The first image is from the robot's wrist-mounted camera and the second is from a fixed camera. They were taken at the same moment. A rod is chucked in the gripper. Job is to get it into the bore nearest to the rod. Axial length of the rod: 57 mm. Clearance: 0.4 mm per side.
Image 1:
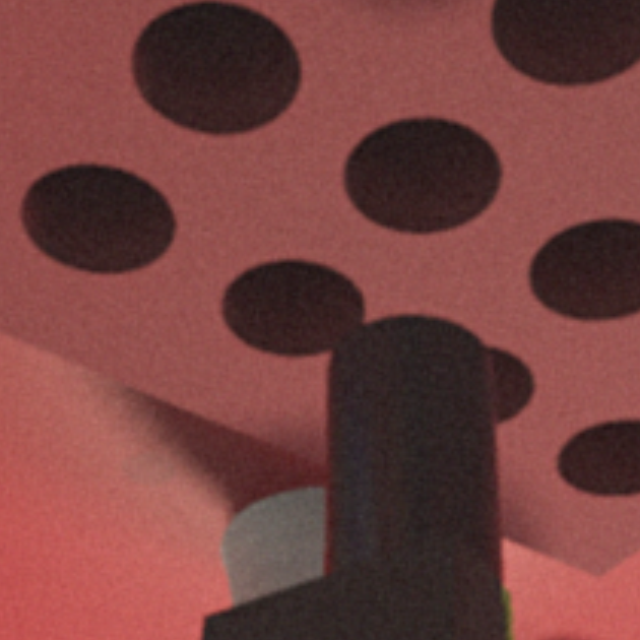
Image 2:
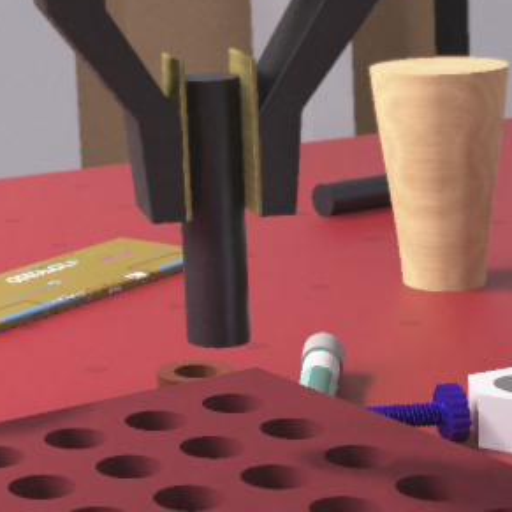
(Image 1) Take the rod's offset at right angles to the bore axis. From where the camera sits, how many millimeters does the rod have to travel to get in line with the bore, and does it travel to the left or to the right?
1 mm, to the right

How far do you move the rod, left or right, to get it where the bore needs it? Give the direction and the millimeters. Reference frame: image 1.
1 mm right

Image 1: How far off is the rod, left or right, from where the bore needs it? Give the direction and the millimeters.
1 mm left

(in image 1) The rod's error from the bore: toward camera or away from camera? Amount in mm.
Toward camera, 2 mm.

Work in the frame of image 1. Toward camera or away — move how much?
2 mm away from the camera.

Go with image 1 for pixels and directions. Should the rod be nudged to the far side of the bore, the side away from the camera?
Yes
